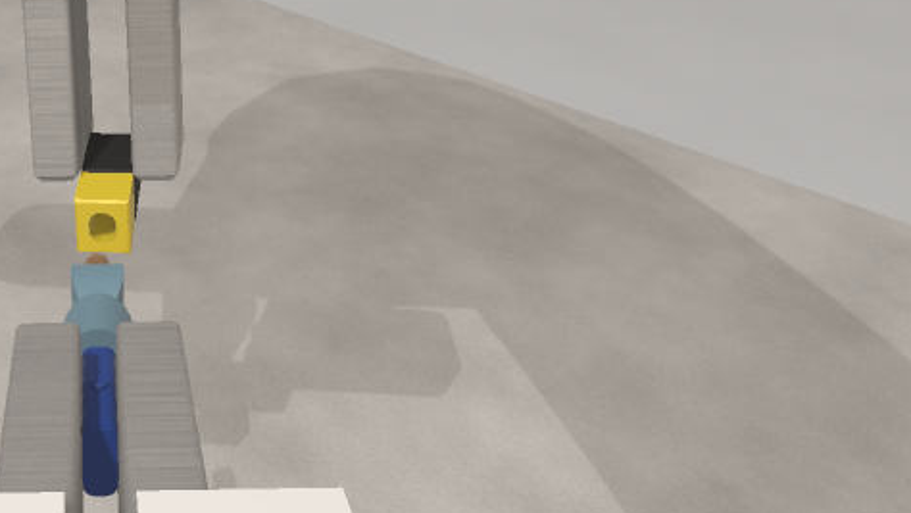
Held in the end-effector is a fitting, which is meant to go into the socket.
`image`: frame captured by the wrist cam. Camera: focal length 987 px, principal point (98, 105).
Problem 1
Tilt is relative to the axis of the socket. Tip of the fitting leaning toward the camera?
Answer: No
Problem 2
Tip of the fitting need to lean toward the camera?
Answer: Yes
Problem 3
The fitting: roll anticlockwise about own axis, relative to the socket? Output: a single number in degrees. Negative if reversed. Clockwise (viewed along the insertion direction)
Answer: -1
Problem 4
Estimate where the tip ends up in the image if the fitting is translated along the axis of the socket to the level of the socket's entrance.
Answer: (103, 235)
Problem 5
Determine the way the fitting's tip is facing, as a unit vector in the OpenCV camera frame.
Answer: [-0.01, -0.30, 0.96]
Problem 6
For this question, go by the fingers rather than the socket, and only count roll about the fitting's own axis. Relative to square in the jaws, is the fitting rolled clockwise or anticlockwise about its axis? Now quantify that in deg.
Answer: 0°
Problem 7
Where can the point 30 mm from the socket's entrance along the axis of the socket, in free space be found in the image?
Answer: (79, 350)
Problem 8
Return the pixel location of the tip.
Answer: (97, 269)
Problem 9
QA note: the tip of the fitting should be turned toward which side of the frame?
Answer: Right
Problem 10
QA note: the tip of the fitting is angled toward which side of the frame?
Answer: Left
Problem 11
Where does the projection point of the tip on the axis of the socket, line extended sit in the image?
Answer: (96, 261)
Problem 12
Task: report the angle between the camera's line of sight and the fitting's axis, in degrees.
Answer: 27
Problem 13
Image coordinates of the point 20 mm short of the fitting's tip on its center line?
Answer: (98, 334)
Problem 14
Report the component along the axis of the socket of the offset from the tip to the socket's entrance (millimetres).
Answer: 9
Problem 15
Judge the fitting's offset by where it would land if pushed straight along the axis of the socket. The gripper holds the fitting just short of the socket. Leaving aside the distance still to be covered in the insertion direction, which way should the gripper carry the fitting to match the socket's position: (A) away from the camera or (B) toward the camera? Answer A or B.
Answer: B
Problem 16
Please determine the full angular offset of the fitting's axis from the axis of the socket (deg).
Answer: 13
